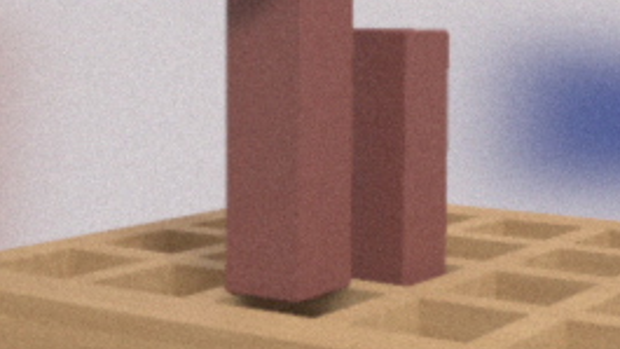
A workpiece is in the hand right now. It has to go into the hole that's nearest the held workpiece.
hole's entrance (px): (300, 297)
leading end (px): (288, 291)
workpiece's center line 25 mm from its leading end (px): (289, 162)
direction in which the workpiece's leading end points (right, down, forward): [-0.02, 1.00, 0.06]
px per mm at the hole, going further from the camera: 1.2
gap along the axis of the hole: 0 mm
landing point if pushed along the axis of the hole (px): (288, 292)
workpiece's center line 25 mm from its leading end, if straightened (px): (289, 162)
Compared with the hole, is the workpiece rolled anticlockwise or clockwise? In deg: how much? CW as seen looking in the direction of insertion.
1° anticlockwise
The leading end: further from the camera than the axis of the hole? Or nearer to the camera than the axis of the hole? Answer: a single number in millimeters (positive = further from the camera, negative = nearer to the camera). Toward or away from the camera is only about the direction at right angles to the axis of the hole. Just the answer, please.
+5
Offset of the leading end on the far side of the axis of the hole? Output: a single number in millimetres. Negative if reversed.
+5
